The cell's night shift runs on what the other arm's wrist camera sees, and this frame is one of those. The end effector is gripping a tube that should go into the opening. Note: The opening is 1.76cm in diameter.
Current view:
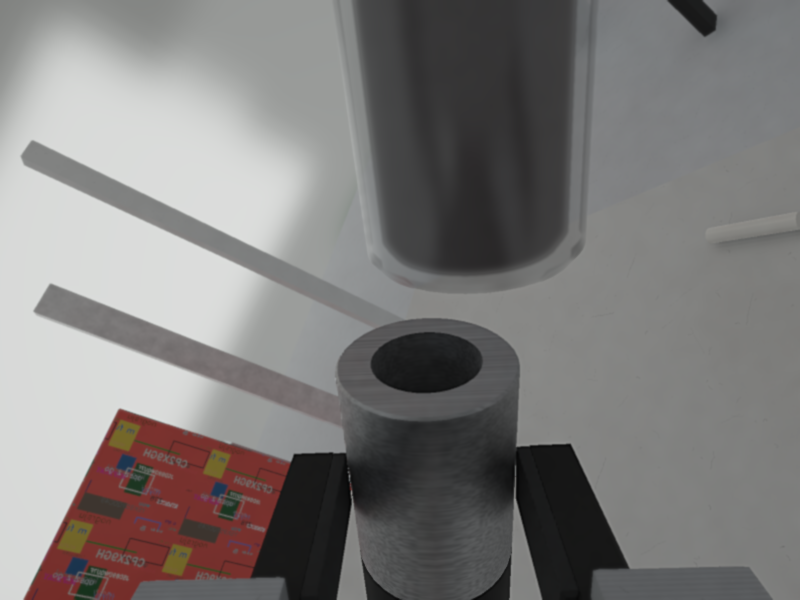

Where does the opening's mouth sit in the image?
(426, 359)
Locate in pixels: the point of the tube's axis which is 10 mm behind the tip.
(467, 111)
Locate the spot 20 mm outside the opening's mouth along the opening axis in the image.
(420, 239)
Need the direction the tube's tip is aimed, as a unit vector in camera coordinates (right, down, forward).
[0.11, 0.89, 0.44]
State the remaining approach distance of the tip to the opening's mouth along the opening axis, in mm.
30 mm
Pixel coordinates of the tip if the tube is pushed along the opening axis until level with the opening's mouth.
(474, 533)
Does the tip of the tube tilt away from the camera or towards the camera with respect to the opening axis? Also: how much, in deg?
0 deg
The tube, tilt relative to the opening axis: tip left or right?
Right
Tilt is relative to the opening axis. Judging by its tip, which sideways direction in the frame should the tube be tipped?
Left
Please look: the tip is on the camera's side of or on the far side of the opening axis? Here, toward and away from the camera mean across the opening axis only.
Camera's side
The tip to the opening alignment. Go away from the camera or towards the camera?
Away
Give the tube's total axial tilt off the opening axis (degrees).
2
